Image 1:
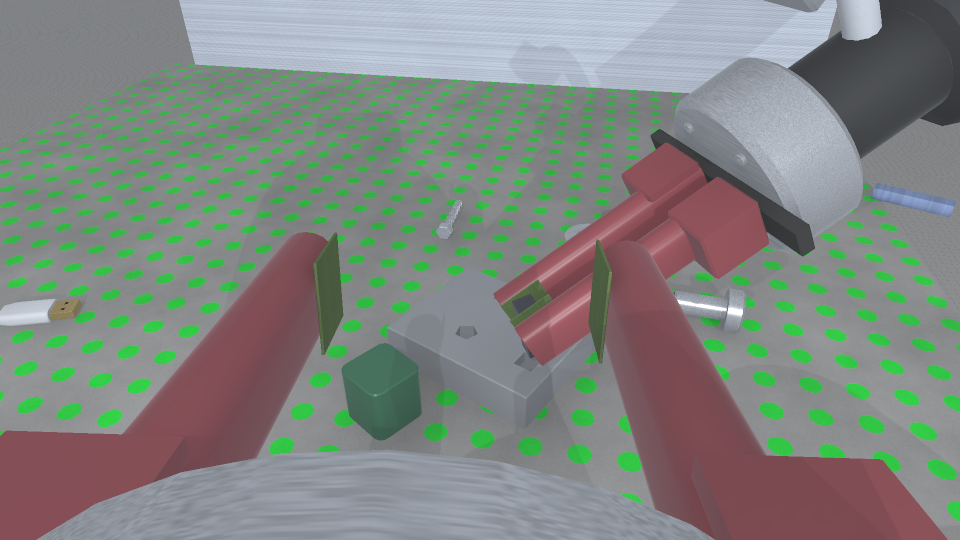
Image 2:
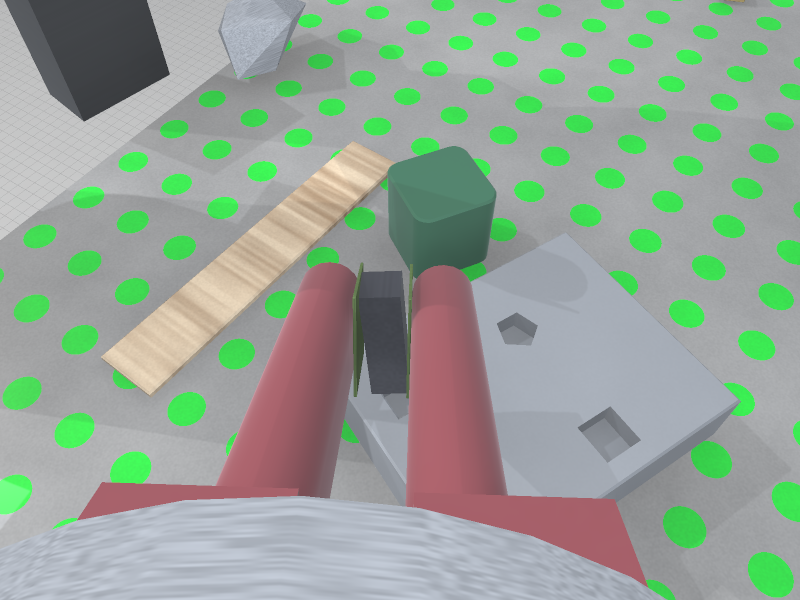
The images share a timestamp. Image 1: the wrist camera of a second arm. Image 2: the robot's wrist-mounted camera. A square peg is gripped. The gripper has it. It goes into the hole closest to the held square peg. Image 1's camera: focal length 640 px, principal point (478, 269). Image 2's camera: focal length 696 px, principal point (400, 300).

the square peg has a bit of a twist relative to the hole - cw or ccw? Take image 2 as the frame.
cw

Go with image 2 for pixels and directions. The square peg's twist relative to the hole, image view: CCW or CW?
CW

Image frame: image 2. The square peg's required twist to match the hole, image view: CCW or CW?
CCW

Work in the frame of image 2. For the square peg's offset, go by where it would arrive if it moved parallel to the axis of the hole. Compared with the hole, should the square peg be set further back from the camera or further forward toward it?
Further back

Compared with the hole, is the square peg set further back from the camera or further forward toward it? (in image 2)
Further forward

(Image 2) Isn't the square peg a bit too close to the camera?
Yes

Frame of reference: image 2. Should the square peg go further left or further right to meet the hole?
right

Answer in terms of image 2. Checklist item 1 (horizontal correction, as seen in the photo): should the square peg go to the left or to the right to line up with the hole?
Right

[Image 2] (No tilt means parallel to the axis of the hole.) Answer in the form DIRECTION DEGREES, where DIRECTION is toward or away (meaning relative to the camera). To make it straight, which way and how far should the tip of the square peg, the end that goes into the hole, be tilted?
away 14

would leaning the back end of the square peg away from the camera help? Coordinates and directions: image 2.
no

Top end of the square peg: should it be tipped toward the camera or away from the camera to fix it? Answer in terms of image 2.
toward

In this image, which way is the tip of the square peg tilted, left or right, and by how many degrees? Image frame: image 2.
Right, 4 degrees

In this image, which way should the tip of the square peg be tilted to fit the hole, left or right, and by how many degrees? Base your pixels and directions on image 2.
Left, 4 degrees

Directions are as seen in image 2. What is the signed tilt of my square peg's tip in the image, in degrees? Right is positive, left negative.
4°
